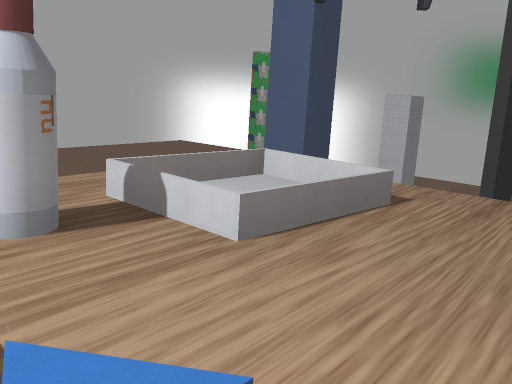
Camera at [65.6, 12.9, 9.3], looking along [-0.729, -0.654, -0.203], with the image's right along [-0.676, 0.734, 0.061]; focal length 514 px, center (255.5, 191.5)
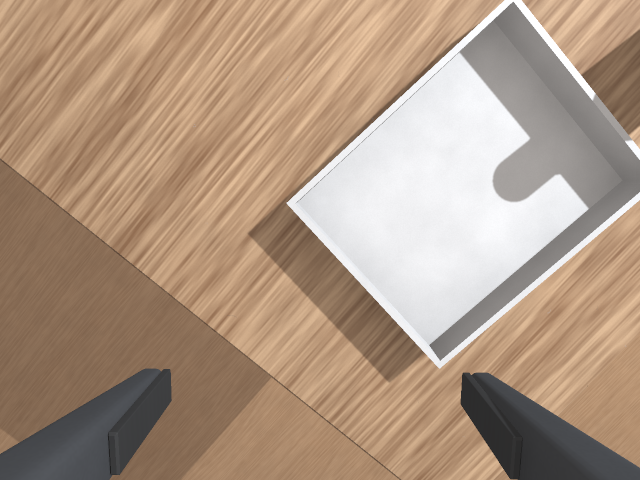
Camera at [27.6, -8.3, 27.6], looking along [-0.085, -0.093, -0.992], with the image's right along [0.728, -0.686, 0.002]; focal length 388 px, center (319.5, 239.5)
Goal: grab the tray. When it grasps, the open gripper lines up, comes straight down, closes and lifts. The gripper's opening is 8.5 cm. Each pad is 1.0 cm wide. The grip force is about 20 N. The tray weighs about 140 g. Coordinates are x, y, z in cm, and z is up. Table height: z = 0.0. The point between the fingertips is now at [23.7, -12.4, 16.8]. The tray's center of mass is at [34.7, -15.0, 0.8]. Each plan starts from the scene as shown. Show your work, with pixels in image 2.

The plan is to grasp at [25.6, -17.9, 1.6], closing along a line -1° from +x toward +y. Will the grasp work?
Open fingertips: [346, 353] and [440, 273]
Their height above the table: 1.6 cm
Way in: clear.
The fingers overlap it by 1.4 cm from their tips.
Width at the pads: 0.3 cm
Once gripped, the pads press on it head-on.
Weight: about 140 g
Center of mass: [462, 191], 9.6 cm horizontally from the middle of where it's gripped
The pads can hold that.
Answer: Yes.

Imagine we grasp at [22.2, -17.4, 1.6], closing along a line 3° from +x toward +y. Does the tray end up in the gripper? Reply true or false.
Open fingertips: [310, 383] and [395, 299]
Their height above the table: 1.6 cm
Way in: clear.
The fingers overlap it by 1.3 cm from their tips.
Width at the pads: 0.4 cm
Once gripped, the pads press on it head-on.
Weight: about 140 g
Center of mass: [462, 191], 9.4 cm horizontally from the middle of where it's gripped
The pads can hold that.
Answer: true

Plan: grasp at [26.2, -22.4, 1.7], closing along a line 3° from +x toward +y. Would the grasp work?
Open fingertips: [399, 395] and [487, 311]
Their height above the table: 1.7 cm
Way in: a finger hits the tray at [495, 313].
Answer: No.

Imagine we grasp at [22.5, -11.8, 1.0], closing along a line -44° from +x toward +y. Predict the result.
Open fingertips: [239, 277] and [361, 278]
Their height above the table: 1.0 cm
Way in: a finger hits the tray at [365, 288].
Answer: A finger hits the tray on the way in.

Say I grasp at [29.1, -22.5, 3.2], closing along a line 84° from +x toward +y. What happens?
Open fingertips: [447, 284] and [521, 383]
Their height above the table: 3.2 cm
Way in: clear.
Between the pads: nothing. They close 0.3 cm short of it.
Answer: The fingers miss it, and close on air.
